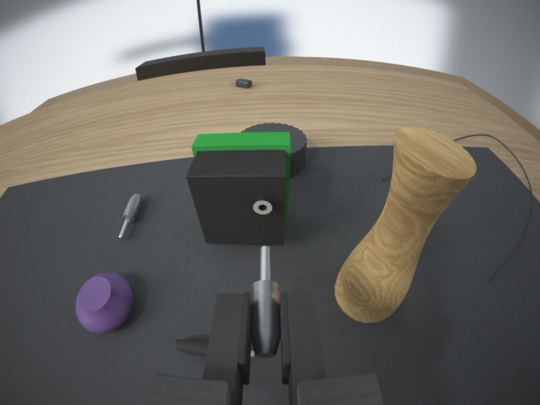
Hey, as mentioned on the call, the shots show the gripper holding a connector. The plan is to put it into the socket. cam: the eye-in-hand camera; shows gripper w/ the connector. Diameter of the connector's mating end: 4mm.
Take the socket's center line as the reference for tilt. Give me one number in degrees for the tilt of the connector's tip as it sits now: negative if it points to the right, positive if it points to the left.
+3°
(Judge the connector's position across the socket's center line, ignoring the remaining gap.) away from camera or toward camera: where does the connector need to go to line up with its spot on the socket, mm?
away from camera, 1.9 mm
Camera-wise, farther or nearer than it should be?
Nearer
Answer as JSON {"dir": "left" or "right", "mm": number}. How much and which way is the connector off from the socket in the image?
{"dir": "right", "mm": 2.3}
